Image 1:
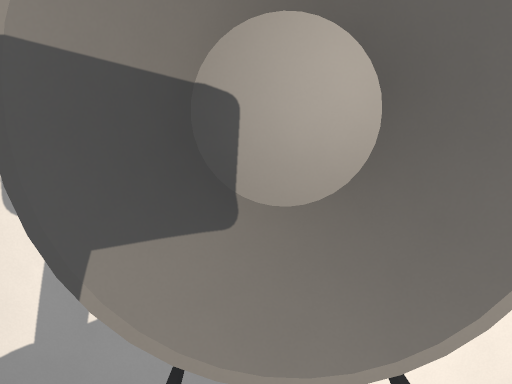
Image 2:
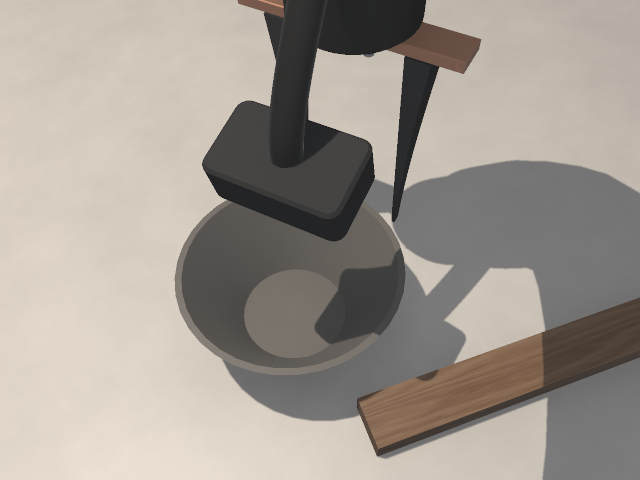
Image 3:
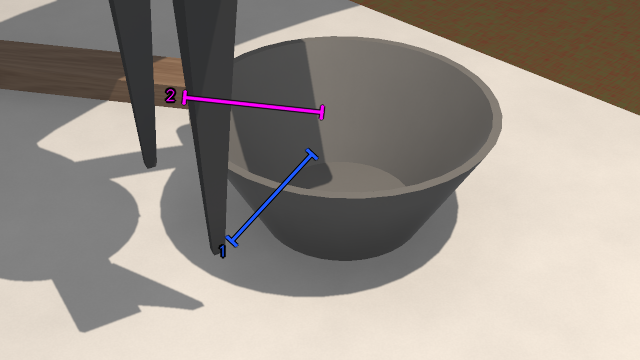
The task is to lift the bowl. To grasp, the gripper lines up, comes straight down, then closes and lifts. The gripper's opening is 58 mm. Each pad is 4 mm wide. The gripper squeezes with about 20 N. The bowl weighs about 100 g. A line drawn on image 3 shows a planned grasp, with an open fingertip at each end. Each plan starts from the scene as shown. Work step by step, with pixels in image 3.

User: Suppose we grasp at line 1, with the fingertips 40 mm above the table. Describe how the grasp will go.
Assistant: Open fingertips: (231, 241) and (311, 154)
Way in: clear.
The fingers overlap it by 10 mm from their tips.
Width at the pads: 8 mm
Once gripped, the pads press on it about 15° from head-on.
Weight: about 100 g
Center of mass: (343, 165), 55 mm horizontally from the middle of where it's gripped
That's more twist than the pads can resist.
Answer: It swings in the fingers, since they grip too far from its center of mass.

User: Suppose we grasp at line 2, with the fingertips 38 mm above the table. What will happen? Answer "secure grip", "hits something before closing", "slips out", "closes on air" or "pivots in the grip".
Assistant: Open fingertips: (184, 97) and (321, 112)
Way in: clear.
The fingers overlap it by 12 mm from their tips.
Width at the pads: 11 mm
Once gripped, the pads press on it about 20° from head-on.
Weight: about 100 g
Center of mass: (343, 165), 55 mm horizontally from the middle of where it's gripped
That's more twist than the pads can resist.
Answer: pivots in the grip
